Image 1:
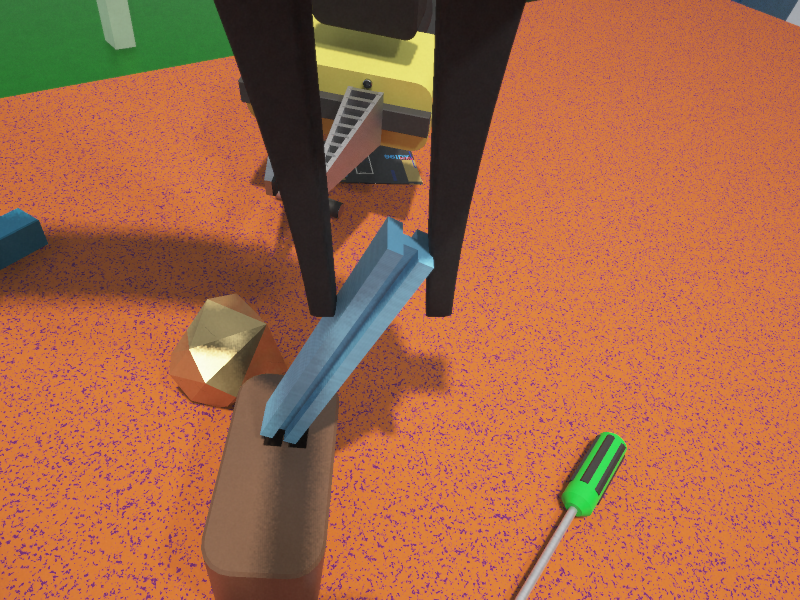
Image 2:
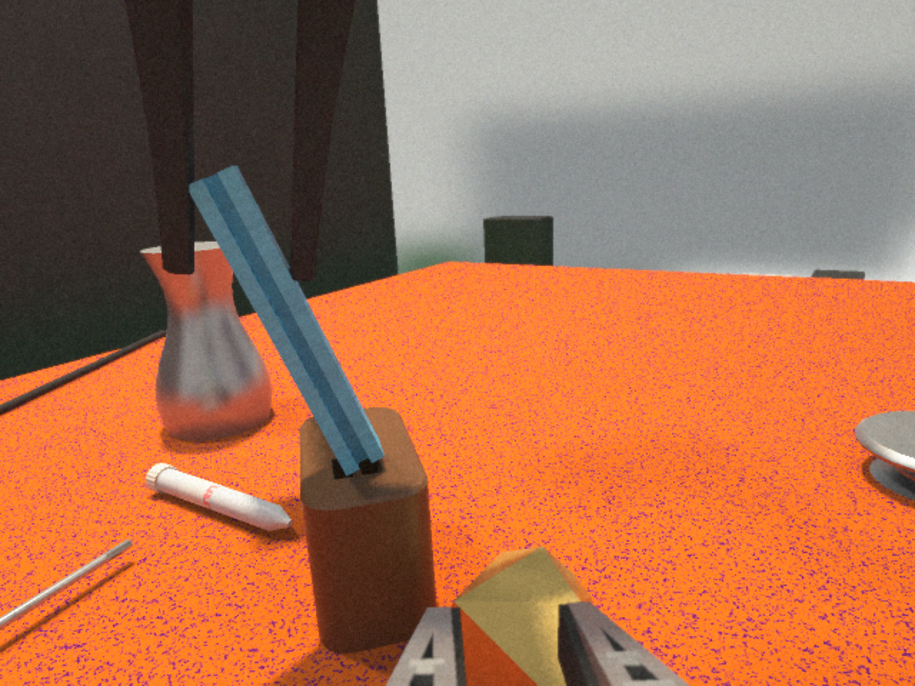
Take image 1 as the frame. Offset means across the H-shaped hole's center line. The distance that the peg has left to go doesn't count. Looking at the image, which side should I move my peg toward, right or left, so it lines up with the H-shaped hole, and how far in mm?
Right, 2.3 mm

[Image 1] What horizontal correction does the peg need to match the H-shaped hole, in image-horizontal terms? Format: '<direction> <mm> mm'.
right 2.3 mm

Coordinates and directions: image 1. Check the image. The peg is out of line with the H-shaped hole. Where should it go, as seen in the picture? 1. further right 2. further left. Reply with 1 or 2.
1

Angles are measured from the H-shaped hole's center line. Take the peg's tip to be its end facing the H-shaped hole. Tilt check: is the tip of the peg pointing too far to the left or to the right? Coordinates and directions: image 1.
left

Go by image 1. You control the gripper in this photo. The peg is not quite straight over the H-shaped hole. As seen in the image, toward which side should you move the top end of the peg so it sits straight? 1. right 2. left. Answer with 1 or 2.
2
